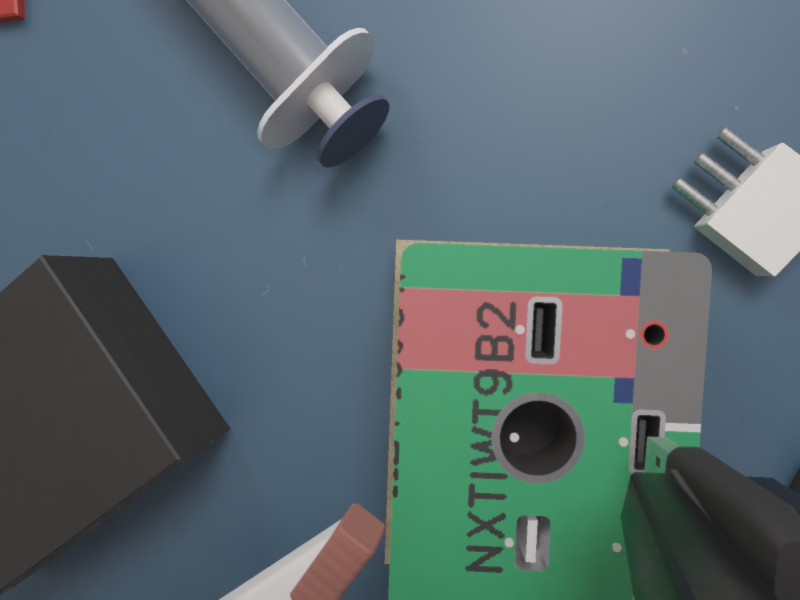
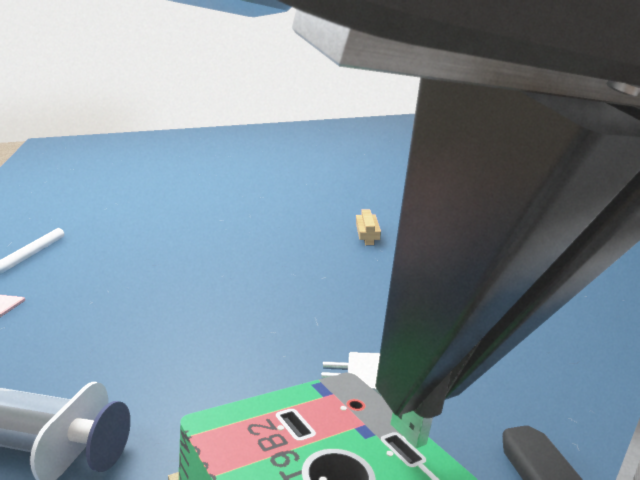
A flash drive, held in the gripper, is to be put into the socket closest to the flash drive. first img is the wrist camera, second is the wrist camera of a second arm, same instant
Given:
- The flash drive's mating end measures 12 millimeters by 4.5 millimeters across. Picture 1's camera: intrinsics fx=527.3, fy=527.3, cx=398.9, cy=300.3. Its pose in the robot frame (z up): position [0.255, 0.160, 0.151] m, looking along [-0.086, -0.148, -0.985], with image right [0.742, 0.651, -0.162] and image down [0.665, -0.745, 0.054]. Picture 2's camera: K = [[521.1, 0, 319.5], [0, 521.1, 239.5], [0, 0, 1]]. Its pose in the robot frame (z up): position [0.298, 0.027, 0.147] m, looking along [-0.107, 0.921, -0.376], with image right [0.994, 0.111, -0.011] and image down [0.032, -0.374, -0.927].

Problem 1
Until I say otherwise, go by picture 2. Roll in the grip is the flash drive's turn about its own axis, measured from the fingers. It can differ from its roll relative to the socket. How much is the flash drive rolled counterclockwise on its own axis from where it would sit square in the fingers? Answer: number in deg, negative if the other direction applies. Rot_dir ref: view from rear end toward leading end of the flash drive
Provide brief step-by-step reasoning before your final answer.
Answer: Across its leading end, its midline runs from (395, 422) to (421, 447)
Square in the fingers, that would run from (395, 422) to (421, 447)
So it's rolled about 0°
=> 0
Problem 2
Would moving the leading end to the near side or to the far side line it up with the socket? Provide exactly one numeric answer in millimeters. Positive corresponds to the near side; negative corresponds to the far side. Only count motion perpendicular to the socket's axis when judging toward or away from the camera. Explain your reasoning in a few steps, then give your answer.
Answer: Picture 2: leading end at (408, 434), socket at (402, 449)
Picture 1: leading end at (655, 464), socket at (647, 442)
Let g be the gap along the axis, d the offset away from picture 2's camera, and s the offset to the right in picture 2
s ≈ 0.7 mm
In picture 2 it looks 4.4 mm out along the axis: 0.79 g + 0.61 d = 4.4
In picture 1 it looks 2.7 mm across the axis (down is positive): -0.97 d + 0.26 s = 2.7
Solving: g = 7.6 mm, d = -2.6 mm
=> -2.6
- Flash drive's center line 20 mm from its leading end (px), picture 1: (708, 508)
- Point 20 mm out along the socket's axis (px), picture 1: (694, 477)
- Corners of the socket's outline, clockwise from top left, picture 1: (637, 414), (660, 415), (656, 470), (633, 469)
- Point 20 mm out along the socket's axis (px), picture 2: (413, 394)
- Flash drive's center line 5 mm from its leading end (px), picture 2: (410, 420)
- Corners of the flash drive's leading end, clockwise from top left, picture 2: (389, 424), (400, 420), (427, 445), (416, 449)
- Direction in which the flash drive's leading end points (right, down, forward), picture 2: [-0.13, 0.94, 0.31]
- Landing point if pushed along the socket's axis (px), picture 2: (404, 454)
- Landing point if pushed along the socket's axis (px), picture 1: (639, 451)
